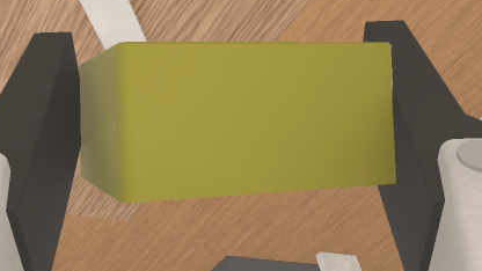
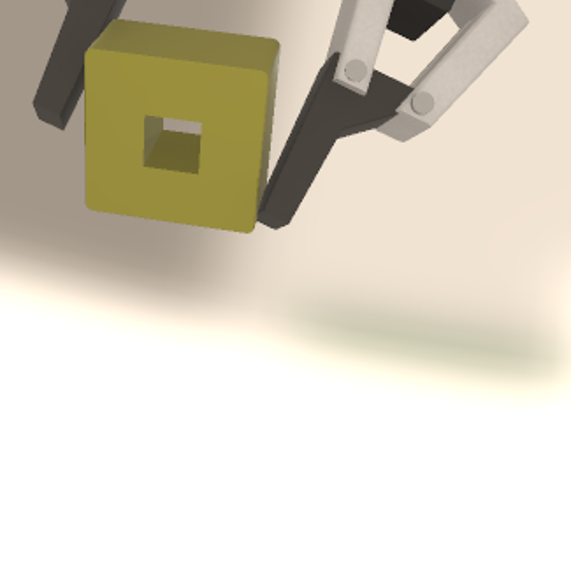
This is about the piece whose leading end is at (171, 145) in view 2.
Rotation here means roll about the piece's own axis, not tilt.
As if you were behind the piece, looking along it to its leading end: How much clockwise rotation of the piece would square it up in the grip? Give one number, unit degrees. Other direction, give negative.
-20

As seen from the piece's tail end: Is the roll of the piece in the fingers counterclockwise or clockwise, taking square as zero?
clockwise

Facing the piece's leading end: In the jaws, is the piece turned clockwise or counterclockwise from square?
counterclockwise

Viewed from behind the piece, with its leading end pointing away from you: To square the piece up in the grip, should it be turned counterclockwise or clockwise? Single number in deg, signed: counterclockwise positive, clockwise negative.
20
